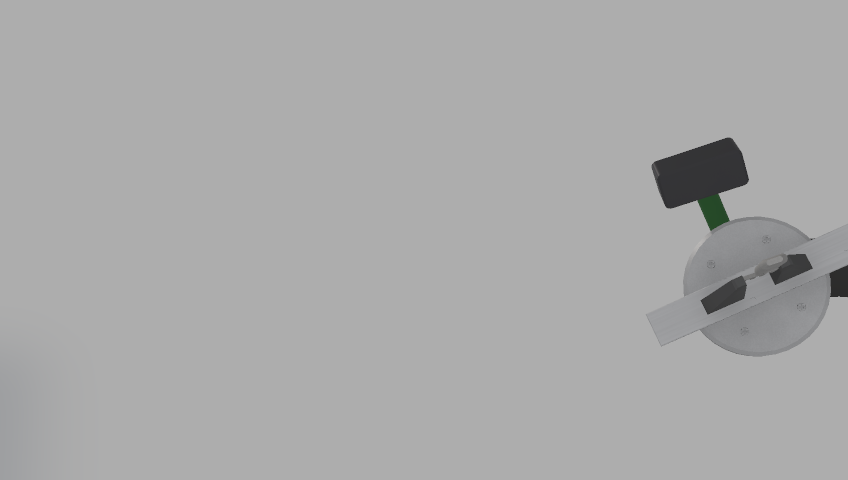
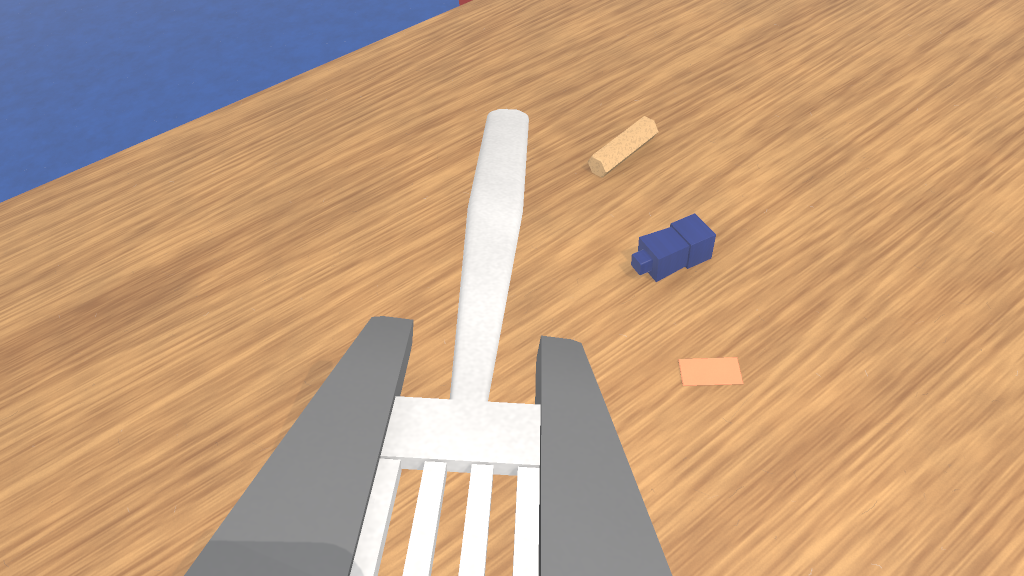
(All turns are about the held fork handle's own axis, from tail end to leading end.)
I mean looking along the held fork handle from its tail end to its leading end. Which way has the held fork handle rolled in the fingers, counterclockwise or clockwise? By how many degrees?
Counterclockwise, 5°
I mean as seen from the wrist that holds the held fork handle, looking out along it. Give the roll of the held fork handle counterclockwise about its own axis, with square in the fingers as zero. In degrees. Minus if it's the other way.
5
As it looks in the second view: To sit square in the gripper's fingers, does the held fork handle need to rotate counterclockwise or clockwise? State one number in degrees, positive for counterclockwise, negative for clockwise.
-5
